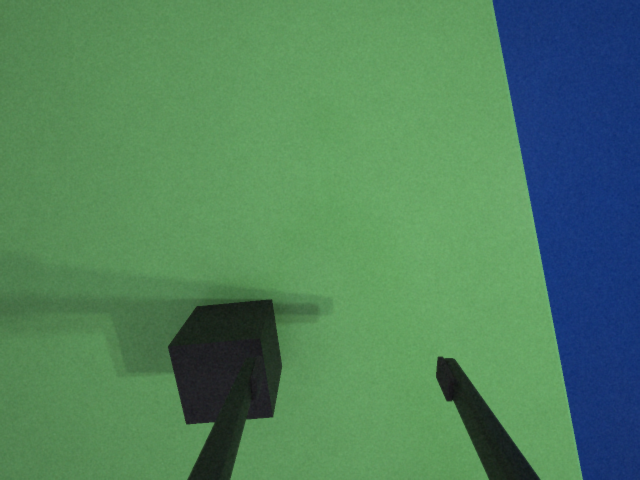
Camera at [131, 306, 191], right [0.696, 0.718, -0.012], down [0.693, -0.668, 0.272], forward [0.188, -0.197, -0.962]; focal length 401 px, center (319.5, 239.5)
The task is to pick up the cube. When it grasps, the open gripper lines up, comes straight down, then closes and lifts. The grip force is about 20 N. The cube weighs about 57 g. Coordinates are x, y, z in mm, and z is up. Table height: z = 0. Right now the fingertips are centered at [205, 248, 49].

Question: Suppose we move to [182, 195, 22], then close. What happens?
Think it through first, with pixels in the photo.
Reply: Open fingertips: [162, 372] and [306, 372]
Their height above the table: 22 mm
Way in: clear.
The fingers overlap it by 17 mm from their tips.
Width at the pads: 40 mm
Once gripped, the pads press on it about 5° from head-on.
Weight: about 57 g
Center of mass: [232, 357], 6 mm horizontally from the middle of where it's gripped
The pads can hold that.
Answer: It's held firmly, and lifts cleanly.

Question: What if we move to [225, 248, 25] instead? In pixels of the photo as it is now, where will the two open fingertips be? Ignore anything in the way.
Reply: [301, 364] and [450, 364]

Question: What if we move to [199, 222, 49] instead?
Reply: [210, 395] and [379, 395]

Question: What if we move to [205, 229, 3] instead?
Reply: [250, 338] and [384, 338]

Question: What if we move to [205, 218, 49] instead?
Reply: [213, 409] and [380, 410]

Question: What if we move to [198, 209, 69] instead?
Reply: [169, 447] and [356, 448]

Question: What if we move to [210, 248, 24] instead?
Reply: [278, 342] and [428, 342]

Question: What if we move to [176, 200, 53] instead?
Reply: [129, 399] and [302, 400]
